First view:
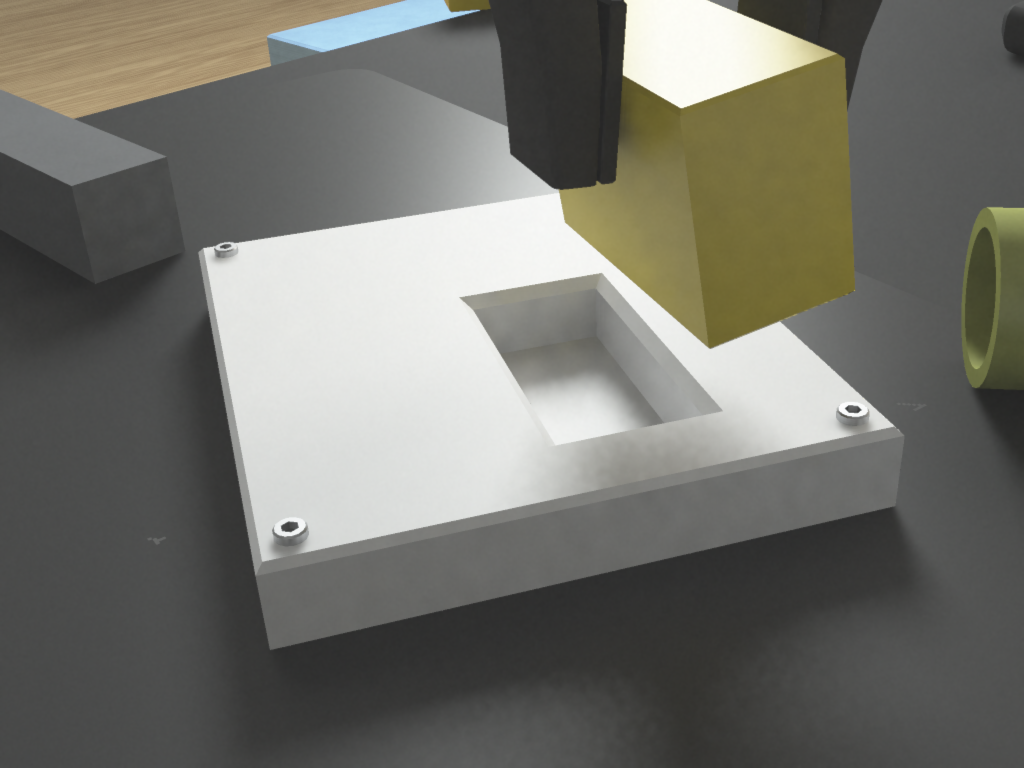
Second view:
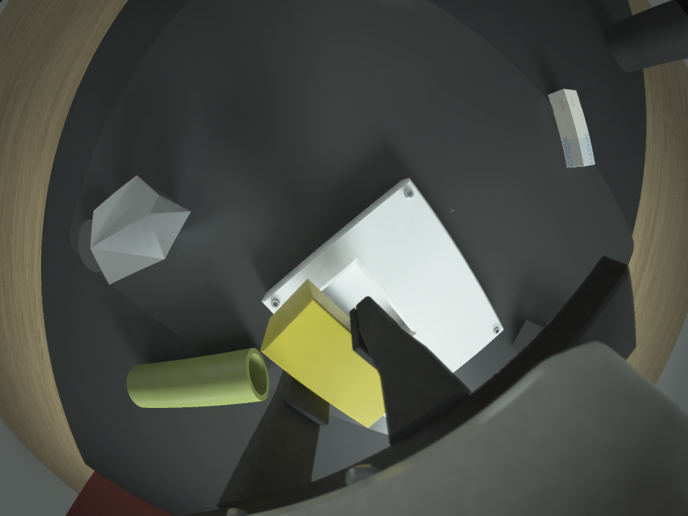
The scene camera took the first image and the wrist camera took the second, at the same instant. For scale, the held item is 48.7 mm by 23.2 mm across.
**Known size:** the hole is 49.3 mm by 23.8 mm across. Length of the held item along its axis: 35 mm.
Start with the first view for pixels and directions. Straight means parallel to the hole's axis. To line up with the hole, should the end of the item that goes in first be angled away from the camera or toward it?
toward
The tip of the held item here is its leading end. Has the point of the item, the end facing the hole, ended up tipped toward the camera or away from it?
Away from it
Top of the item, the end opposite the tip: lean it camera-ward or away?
Away
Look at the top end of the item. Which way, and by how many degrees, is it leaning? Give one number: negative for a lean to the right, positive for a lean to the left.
+8°
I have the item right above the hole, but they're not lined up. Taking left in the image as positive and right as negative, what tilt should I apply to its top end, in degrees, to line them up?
-8°
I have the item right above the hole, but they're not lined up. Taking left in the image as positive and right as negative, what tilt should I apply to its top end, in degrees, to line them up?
-8°
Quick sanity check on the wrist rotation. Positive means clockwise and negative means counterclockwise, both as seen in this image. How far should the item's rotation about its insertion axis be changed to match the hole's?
5°
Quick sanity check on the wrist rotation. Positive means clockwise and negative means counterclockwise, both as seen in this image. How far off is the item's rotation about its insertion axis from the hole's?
-5°
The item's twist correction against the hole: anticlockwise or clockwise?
The twist correction is clockwise.
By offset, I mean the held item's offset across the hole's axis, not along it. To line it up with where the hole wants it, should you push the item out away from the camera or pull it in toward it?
Push out
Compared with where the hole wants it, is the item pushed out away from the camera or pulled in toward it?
Pulled in
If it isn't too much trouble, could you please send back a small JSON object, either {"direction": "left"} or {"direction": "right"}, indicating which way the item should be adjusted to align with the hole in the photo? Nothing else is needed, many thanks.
{"direction": "left"}
